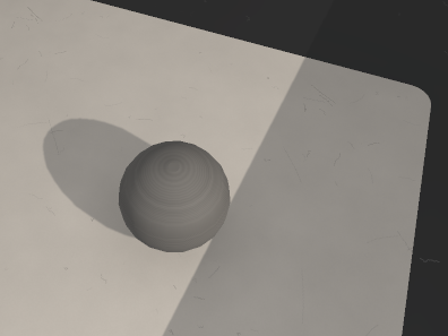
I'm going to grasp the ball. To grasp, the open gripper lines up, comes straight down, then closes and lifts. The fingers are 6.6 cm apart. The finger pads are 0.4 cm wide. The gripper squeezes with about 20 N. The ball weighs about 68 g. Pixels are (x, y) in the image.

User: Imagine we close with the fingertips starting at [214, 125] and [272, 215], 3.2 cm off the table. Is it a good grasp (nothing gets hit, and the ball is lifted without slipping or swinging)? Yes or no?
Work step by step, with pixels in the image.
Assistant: Way in: clear.
Between the pads: nothing. They close 0.9 cm to the side of it.
Answer: No
